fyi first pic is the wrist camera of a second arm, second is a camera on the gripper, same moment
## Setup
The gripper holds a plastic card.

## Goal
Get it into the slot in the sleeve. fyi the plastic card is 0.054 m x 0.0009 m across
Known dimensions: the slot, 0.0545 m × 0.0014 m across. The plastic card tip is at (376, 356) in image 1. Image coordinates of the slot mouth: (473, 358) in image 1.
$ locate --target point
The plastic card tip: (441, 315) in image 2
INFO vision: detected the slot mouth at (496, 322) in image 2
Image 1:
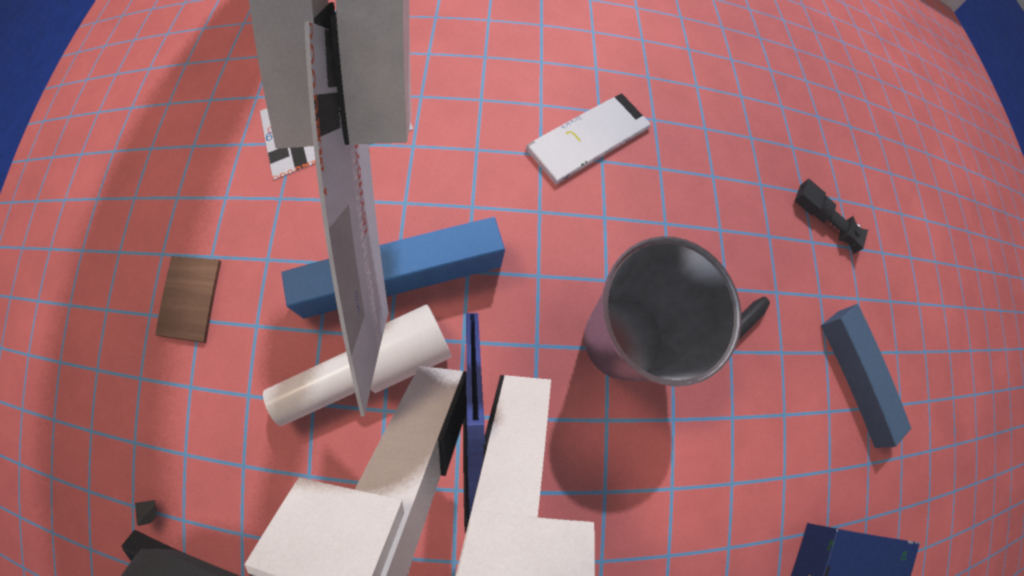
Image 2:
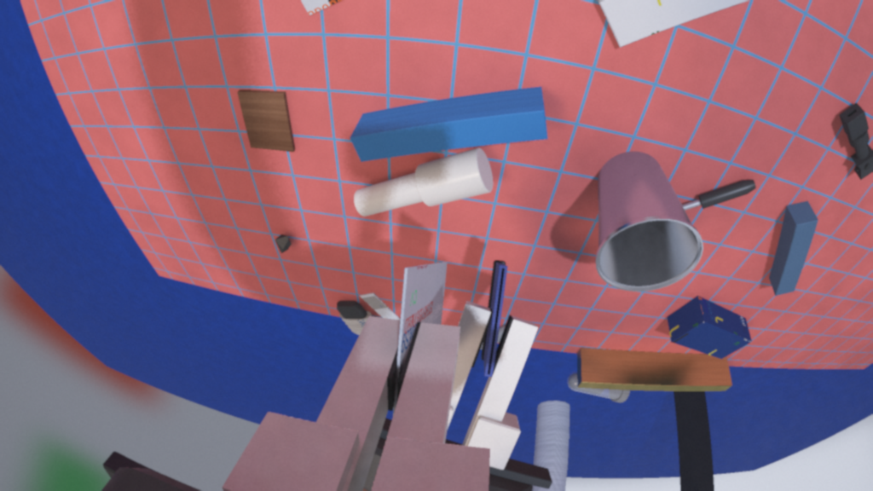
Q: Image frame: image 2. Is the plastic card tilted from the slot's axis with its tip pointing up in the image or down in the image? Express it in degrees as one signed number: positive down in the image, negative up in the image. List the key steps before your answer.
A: Tip at (441, 315)
50 mm back along its center line: (421, 334)
If it were straight, that would be at (429, 336)
The difference has a component of 1.1 px up in the image
At about 2.55 px/mm, that's 1.1 / 2.55 = 0.4 mm
Its rear end leans asin(0.4 / 50) = 0° that way
Answer: 0

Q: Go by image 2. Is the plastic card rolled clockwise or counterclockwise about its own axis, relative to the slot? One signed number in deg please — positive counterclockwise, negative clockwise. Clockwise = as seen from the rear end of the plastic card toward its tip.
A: +2

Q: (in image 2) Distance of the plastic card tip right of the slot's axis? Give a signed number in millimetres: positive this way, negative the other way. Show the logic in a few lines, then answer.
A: Tip at (441, 315), slot at (496, 322)
Gap along the axis ≈ 0.2 mm
Pushed straight in, it lands at (441, 315)
Its miss has a component of 55.0 px left
Scale that way ≈ 2.01 px/mm
Offset = 55.0 / 2.01 = 27.4 mm
Answer: -27.4

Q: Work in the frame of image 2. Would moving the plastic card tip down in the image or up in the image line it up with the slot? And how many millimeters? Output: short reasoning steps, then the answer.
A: Tip at (441, 315), slot at (496, 322)
Gap along the axis ≈ 0.2 mm
Pushed straight in, it lands at (441, 315)
Its miss has a component of 6.9 px up in the image
Scale that way ≈ 1.98 px/mm
Offset = 6.9 / 1.98 = 3.5 mm
Answer: 3.5 mm down
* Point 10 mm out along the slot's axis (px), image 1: (473, 327)
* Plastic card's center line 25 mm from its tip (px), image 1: (363, 275)
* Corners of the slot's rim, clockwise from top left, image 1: (470, 315), (474, 315), (478, 417), (472, 417)
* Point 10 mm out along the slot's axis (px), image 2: (497, 326)
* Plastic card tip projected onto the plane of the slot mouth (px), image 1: (376, 357)
